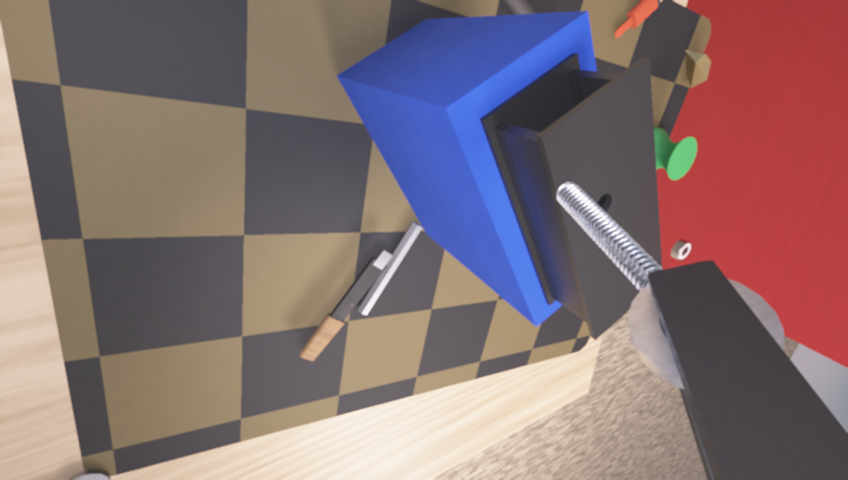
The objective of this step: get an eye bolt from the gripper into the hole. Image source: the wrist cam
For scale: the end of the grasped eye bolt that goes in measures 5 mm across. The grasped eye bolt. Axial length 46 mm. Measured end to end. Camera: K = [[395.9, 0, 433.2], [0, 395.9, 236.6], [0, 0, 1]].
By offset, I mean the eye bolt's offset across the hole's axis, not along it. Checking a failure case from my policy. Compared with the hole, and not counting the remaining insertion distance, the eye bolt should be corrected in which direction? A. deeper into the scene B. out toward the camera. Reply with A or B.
A
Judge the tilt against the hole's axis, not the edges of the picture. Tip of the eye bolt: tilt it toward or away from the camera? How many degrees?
Toward, 10°
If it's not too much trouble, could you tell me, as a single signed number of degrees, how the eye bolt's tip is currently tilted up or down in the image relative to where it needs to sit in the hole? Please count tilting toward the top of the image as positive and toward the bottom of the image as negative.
+15°
